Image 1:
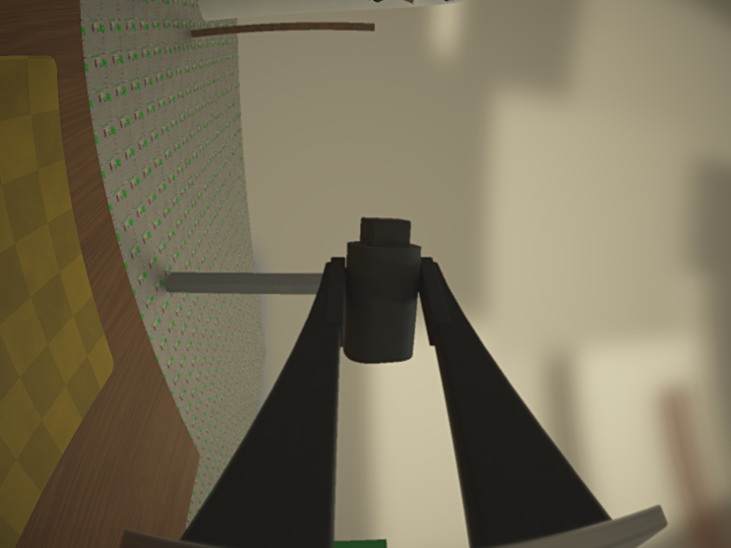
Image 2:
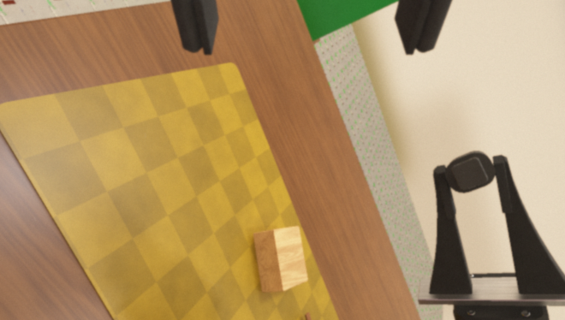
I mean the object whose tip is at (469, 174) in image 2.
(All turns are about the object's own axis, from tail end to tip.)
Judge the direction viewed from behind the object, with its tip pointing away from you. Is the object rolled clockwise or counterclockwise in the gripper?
Clockwise
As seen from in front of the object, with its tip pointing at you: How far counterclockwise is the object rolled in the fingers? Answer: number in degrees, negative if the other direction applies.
14
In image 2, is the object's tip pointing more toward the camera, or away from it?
Toward
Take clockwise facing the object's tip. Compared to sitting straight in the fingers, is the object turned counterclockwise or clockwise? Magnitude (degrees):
Counterclockwise, 14°
